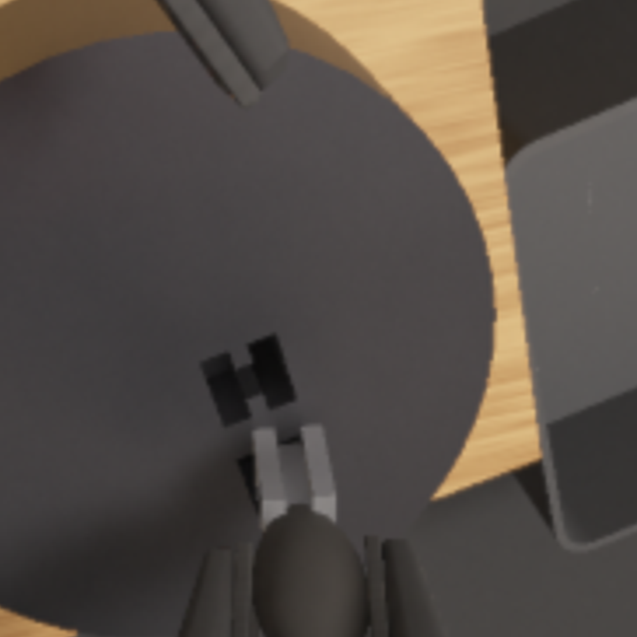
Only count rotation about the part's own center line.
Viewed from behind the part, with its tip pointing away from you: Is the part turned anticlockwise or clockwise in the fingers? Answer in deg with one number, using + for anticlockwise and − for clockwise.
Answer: -3
